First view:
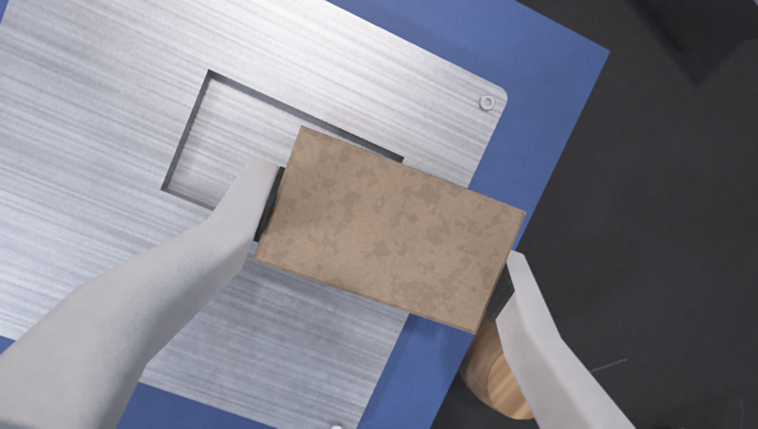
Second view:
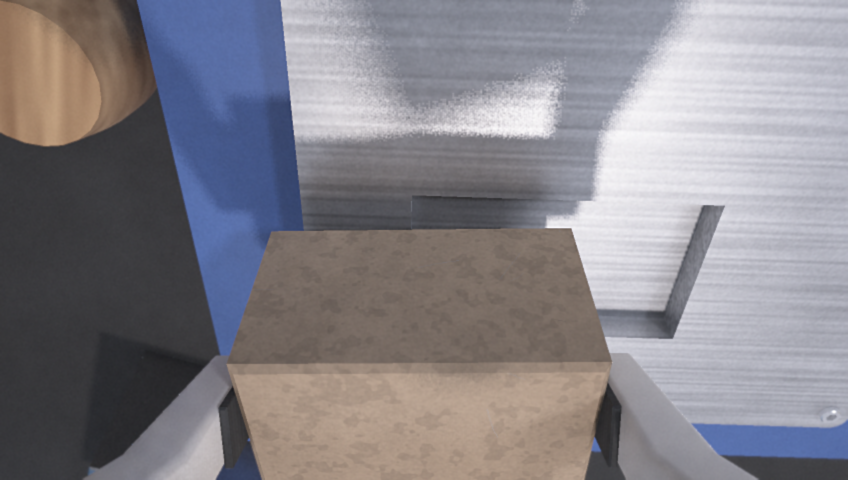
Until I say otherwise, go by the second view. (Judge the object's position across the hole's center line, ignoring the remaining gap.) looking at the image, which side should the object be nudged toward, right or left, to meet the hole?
right
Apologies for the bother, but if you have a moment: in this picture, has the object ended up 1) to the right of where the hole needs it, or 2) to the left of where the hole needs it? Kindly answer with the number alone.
2
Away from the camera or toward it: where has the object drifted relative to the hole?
Toward it
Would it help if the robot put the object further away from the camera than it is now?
Yes
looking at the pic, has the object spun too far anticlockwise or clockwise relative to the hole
anticlockwise
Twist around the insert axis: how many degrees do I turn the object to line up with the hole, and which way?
3°, clockwise
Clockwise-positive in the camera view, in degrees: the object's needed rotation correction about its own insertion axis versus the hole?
3°
